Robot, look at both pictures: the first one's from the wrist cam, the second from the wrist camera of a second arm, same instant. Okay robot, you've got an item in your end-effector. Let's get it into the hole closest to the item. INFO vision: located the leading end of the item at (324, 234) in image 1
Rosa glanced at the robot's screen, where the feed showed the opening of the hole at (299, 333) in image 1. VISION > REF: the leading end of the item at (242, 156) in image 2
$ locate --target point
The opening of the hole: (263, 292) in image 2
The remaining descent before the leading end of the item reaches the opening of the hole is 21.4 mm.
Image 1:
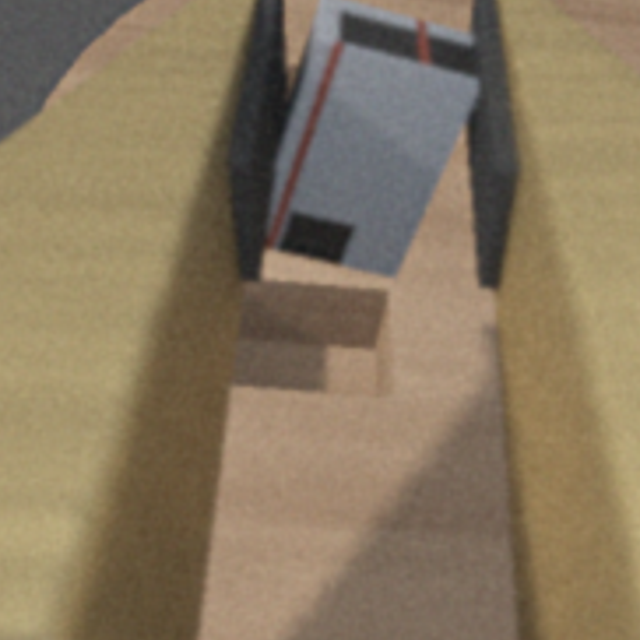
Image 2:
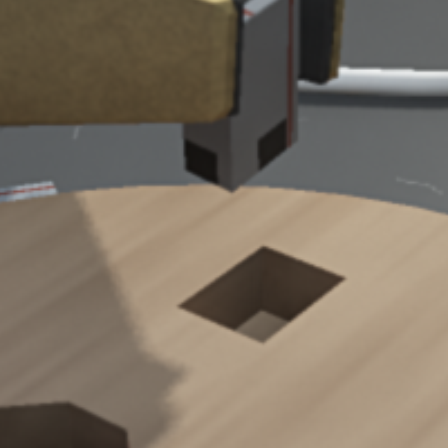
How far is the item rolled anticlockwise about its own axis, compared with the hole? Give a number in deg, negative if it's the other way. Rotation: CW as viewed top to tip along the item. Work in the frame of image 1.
-2.1
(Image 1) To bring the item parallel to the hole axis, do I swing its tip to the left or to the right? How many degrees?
right, 8.6°
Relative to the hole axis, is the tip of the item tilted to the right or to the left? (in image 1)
left
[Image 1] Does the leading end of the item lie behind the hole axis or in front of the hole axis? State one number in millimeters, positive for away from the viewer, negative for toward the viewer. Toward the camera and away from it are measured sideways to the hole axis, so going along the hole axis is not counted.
-4
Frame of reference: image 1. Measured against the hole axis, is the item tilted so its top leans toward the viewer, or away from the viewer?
away
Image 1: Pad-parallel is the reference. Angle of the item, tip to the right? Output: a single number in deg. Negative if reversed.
-16.0
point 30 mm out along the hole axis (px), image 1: (329, 146)
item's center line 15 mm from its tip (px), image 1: (367, 122)
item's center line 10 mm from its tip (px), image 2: (240, 96)
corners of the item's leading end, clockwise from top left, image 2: (185, 171), (251, 120), (297, 141), (232, 194)
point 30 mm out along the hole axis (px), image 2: (269, 106)
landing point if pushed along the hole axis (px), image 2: (239, 285)
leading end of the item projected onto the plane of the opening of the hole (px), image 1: (303, 362)
